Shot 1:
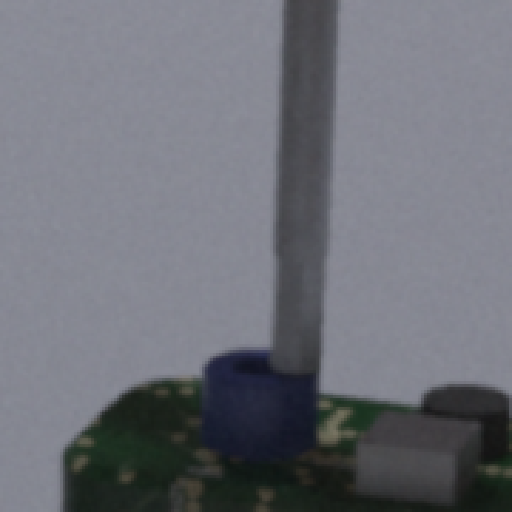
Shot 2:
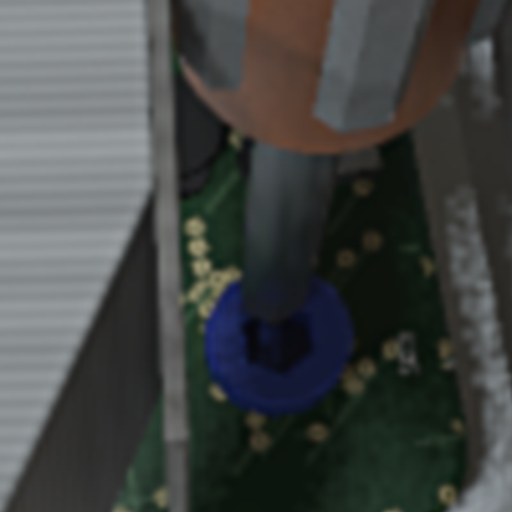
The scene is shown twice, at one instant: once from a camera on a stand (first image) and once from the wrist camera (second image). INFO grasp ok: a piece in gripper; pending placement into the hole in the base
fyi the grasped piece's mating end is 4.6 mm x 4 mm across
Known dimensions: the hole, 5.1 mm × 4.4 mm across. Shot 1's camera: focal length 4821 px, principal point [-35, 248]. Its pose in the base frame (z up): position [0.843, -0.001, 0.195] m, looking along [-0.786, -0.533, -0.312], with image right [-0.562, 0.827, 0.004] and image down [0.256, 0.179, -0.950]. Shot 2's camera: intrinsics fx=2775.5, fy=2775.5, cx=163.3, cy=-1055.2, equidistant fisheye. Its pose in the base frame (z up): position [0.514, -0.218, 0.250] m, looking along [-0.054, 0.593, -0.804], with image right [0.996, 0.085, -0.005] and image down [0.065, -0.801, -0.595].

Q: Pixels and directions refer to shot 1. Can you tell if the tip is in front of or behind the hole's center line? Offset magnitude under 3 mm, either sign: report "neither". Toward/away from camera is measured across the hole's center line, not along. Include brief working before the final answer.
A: Tip at [295, 368], hole at [261, 366]
Gap along the axis ≈ 0.2 mm
Pushed straight in, it lands at [295, 370]
Its miss has a component of 3.5 px toward the viewer
Scale that way ≈ 4.06 px/mm
Offset = 3.5 / 4.06 = 0.9 mm
Final answer: neither
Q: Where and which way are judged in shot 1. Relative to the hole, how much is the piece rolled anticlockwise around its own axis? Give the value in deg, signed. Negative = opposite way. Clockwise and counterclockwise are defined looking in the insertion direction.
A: -6
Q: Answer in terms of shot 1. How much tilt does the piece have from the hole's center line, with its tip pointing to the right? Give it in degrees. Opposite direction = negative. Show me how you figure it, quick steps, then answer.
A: Tip at [295, 368]
20 mm back along its center line: [305, 136]
If it were straight, that would be at [302, 136]
The difference has a component of 3.3 px to the right
At about 12.36 px/mm, that's 3.3 / 12.36 = 0.3 mm
Its upper end leans asin(0.3 / 20) = 1° that way, so its tip points to the left
Final answer: -1
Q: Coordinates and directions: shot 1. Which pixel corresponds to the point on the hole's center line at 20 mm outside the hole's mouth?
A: [267, 134]
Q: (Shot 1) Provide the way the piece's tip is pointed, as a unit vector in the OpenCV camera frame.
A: [-0.02, 0.95, 0.32]
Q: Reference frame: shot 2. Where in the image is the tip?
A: [271, 293]
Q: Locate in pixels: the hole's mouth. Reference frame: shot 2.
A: [278, 335]
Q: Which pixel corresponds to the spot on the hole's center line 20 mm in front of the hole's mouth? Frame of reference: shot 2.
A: [290, 291]
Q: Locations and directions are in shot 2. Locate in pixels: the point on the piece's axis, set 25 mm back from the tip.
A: [284, 224]
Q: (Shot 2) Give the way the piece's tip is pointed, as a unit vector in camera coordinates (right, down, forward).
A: [0.01, 0.61, 0.80]
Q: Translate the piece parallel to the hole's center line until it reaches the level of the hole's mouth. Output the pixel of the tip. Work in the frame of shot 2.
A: [271, 293]
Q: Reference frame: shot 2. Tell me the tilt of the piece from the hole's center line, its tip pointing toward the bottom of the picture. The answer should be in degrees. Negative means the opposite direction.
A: +1
